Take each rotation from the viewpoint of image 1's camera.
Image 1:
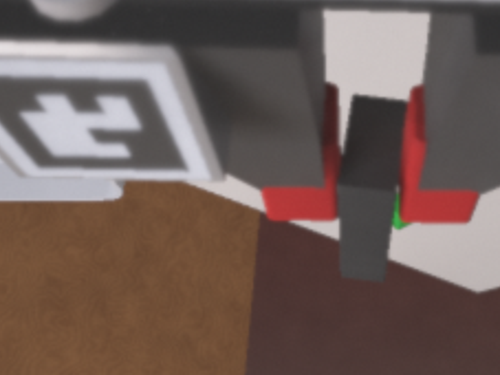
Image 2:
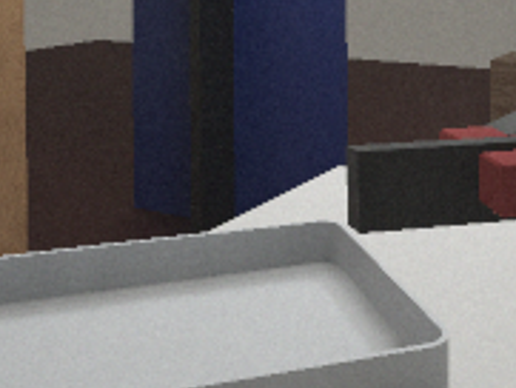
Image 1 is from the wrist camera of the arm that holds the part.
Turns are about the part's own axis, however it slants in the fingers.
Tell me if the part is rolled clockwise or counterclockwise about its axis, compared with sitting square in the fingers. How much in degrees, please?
7° clockwise
